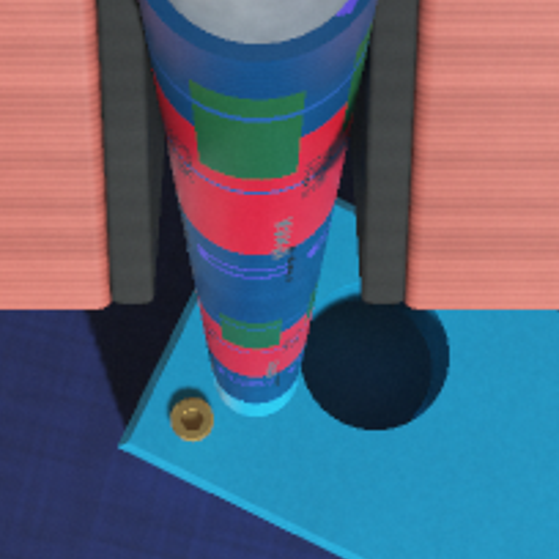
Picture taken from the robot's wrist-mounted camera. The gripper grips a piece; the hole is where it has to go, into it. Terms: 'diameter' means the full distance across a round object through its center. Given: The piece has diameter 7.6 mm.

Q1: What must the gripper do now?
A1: Swing the piece's back end 2° toward the bottom of the picture, pivoting on its lower end. Shift the piece 11.6 mm right and 2.9 mm toward the top of the picture. Then push it straight in.
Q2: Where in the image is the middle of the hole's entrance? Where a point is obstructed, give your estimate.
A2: (374, 354)
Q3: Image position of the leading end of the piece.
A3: (255, 375)
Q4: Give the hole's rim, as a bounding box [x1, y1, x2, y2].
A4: [299, 280, 449, 430]
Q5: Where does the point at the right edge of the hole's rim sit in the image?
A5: (449, 354)
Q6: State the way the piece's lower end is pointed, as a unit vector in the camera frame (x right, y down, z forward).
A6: [0.00, 0.22, 0.98]
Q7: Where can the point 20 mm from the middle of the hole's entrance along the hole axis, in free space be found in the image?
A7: (387, 339)
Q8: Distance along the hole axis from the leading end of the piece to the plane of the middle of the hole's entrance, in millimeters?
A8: Unclear when looking along the axis: roughly 0 to 22 mm. A look from the side would settle it.
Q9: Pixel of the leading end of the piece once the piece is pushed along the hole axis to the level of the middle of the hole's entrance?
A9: (255, 384)
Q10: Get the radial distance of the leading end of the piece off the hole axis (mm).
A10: 12.0
